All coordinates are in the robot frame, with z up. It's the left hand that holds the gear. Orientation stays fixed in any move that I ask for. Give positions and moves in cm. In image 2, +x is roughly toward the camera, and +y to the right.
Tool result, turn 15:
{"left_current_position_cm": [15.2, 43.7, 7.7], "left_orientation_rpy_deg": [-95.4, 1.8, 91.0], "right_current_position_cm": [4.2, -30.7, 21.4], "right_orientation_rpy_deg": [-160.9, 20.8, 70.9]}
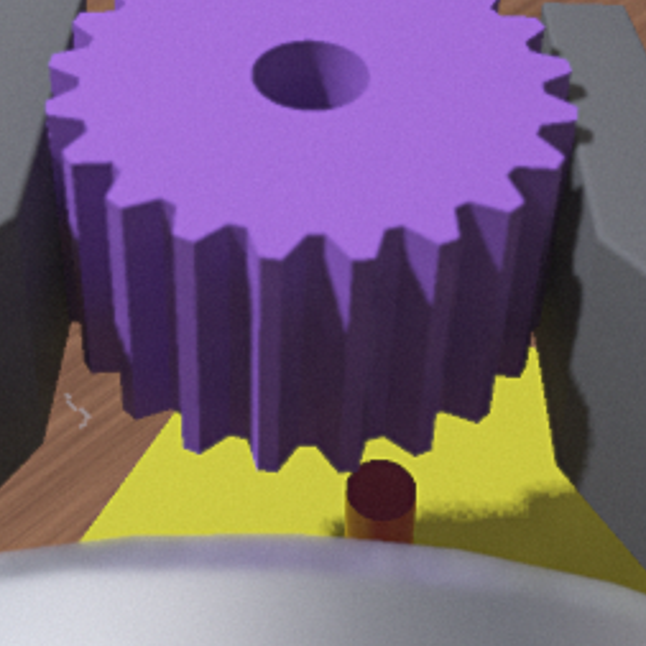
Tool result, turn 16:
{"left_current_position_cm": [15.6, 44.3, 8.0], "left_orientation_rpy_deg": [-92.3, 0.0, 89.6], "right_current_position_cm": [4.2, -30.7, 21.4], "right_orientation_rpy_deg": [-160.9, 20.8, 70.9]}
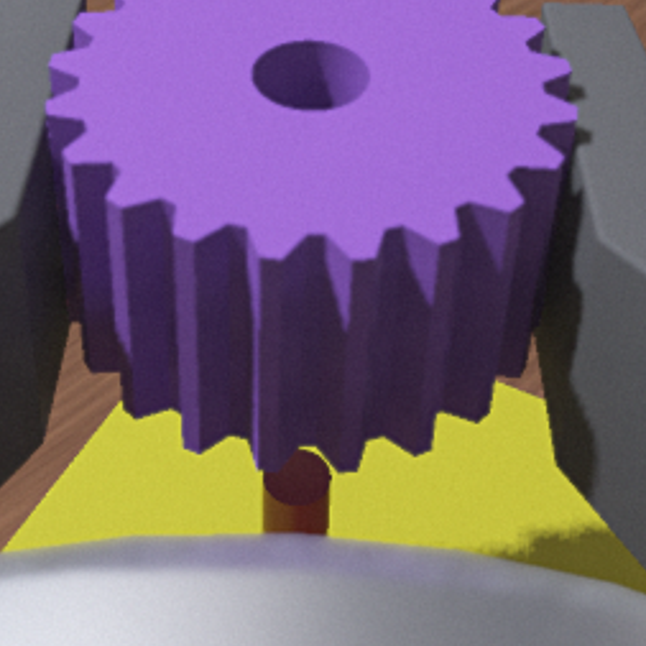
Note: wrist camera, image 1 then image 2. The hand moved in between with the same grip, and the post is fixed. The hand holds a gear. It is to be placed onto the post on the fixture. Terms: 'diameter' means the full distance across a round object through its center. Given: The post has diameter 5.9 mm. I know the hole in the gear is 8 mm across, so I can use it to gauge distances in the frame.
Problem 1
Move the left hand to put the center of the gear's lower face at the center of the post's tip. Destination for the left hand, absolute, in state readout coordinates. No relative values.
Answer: [15.6, 44.3, 5.7]
